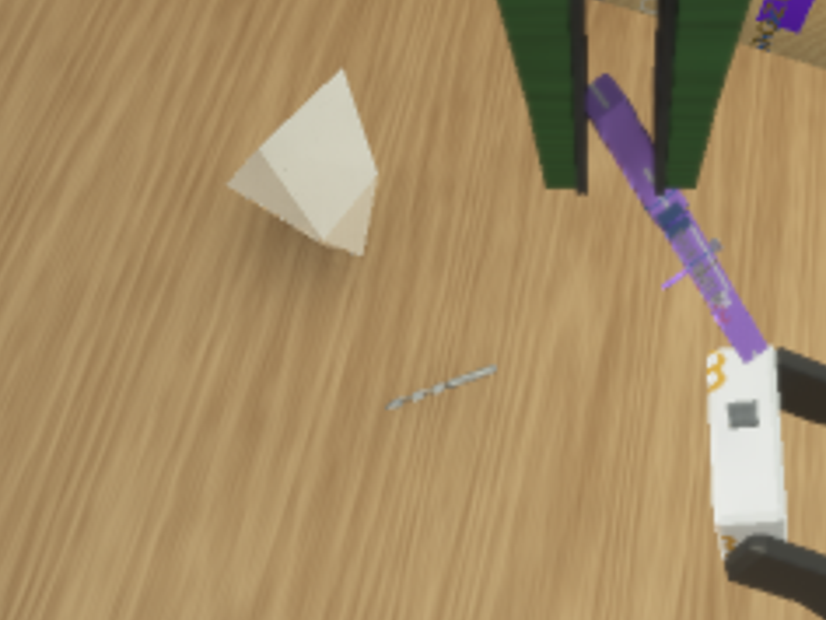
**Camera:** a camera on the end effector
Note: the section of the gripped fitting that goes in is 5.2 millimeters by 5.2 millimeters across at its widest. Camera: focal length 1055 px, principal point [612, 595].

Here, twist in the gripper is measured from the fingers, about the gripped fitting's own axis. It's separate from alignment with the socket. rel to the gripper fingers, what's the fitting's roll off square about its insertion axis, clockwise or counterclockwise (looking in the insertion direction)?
counterclockwise
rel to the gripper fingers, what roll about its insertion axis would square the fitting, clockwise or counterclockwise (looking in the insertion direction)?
clockwise
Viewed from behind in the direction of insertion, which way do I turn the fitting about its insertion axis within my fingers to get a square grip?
Clockwise
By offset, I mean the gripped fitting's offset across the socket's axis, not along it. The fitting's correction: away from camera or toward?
Toward the camera.
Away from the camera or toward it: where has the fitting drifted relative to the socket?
Away from it
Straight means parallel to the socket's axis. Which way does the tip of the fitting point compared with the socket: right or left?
Right
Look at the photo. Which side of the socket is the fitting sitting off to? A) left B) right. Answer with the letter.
B
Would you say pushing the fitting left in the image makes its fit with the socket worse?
No
